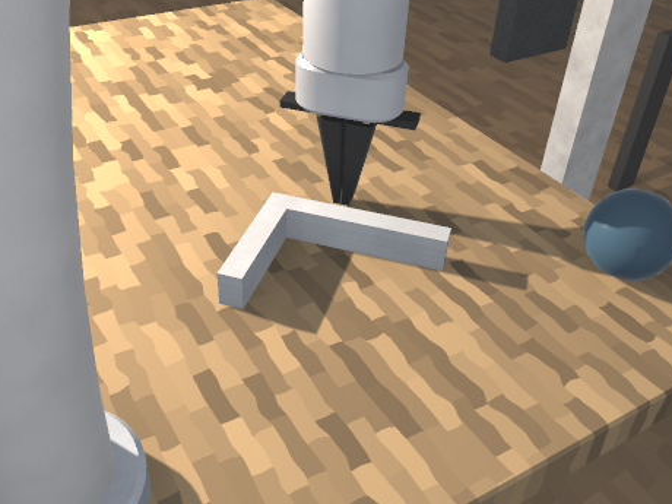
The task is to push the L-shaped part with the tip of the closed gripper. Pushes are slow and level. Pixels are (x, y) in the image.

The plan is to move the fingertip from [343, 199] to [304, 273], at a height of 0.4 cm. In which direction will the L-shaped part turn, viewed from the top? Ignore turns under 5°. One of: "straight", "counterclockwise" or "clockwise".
straight
